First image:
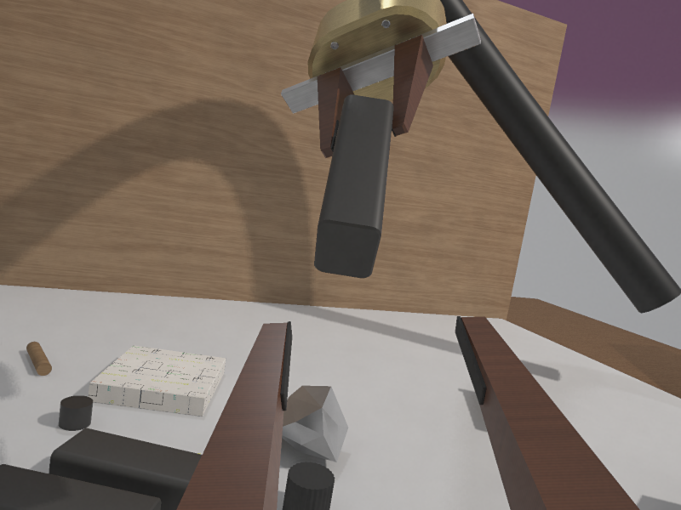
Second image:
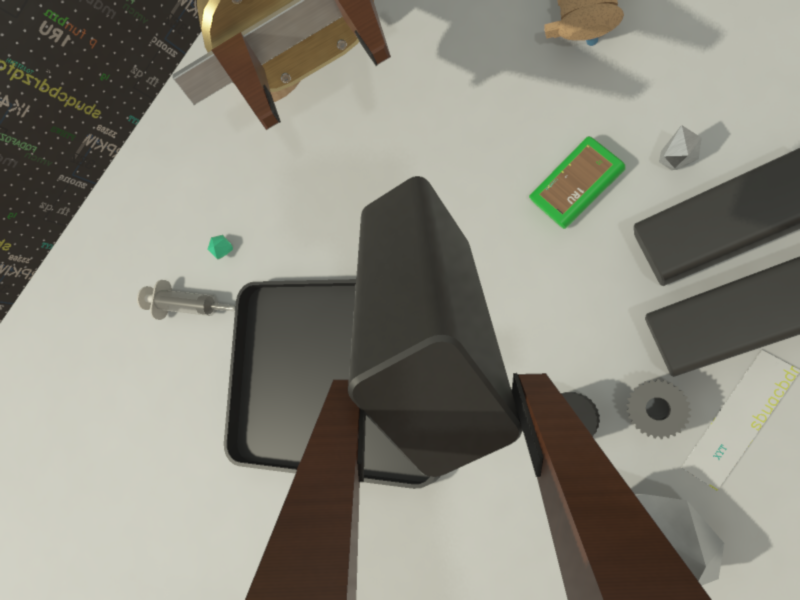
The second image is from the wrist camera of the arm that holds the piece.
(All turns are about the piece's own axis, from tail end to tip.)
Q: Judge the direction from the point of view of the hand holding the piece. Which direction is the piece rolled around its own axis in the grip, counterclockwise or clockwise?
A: Counterclockwise

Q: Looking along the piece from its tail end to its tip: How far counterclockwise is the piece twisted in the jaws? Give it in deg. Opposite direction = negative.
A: 32

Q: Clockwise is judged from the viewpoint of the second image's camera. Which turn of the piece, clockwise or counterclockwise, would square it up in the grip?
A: Clockwise

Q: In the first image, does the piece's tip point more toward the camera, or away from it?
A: Toward

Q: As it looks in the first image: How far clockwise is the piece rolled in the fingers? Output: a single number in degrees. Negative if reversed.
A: 32
